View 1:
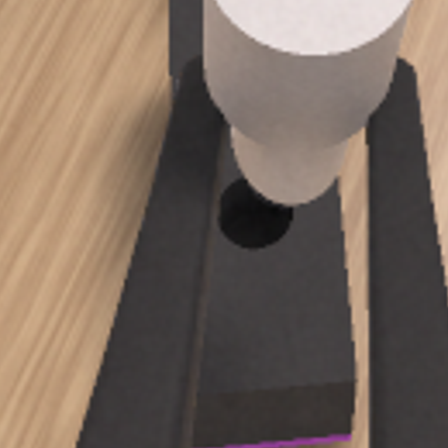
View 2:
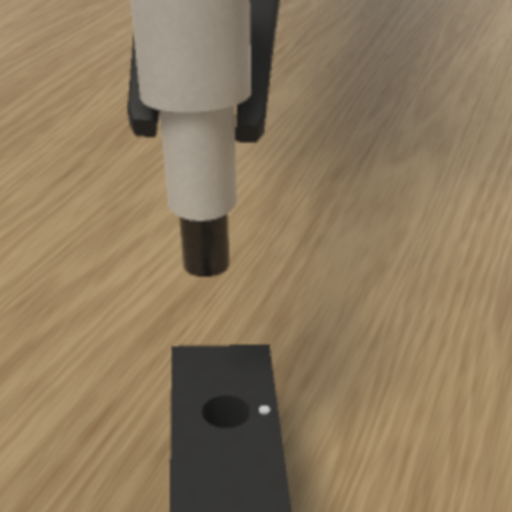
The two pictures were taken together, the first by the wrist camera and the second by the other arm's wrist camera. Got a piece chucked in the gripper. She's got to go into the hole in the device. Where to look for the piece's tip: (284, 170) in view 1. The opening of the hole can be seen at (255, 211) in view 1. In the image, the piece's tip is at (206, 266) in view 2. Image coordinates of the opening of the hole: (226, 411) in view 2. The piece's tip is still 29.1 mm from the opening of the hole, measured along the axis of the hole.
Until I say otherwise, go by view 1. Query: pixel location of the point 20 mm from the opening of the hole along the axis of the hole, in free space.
(250, 145)
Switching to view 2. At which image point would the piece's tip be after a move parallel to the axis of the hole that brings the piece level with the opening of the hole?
(207, 388)
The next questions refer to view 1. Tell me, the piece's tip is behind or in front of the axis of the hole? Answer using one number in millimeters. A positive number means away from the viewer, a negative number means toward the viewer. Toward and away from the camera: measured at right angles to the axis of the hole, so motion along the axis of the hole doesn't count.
-7.1
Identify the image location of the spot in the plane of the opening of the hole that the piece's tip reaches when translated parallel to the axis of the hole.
(286, 265)
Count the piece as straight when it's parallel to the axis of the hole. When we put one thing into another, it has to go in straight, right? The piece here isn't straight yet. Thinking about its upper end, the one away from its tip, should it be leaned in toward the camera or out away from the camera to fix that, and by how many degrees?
Out away from the camera, 4 degrees.
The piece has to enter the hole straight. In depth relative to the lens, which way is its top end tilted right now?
Toward the lens
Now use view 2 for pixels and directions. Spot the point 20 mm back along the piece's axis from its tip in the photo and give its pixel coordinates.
(199, 157)
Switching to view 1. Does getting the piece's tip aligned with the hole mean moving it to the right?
no
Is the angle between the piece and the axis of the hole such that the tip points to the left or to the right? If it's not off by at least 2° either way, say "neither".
left
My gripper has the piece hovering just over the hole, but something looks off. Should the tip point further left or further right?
Further right.
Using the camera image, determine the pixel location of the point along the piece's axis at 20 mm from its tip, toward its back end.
(293, 101)
